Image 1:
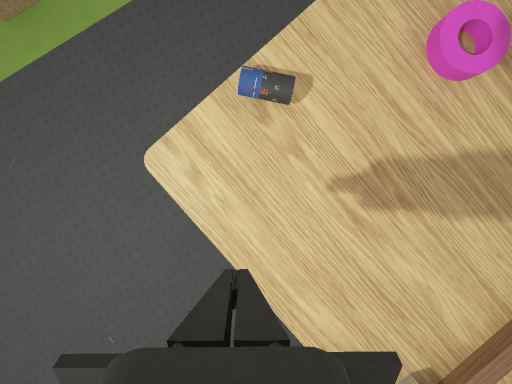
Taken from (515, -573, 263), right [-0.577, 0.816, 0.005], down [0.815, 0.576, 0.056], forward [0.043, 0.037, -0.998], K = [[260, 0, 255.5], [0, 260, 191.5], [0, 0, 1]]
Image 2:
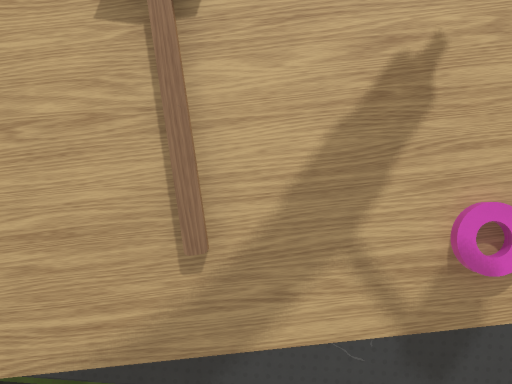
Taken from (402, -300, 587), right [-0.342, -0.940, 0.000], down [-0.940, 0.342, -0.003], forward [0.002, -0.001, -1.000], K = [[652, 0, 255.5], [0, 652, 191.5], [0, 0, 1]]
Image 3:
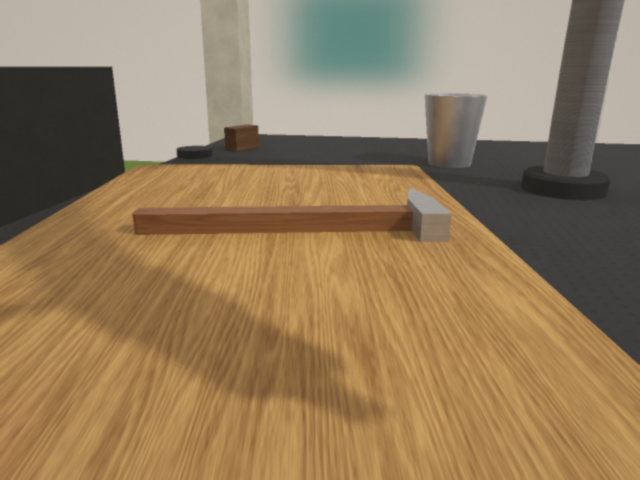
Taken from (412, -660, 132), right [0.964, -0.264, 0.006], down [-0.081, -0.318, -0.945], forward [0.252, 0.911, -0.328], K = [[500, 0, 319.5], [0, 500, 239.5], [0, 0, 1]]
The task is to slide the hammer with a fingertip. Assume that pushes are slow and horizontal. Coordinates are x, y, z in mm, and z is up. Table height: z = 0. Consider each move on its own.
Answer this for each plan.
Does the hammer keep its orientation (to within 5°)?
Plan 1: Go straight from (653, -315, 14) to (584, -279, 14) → Yes
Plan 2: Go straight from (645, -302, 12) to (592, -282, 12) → Yes
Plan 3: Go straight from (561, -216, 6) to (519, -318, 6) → No
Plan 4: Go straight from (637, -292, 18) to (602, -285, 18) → Yes
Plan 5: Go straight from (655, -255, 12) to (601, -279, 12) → Yes
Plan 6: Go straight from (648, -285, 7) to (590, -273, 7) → No
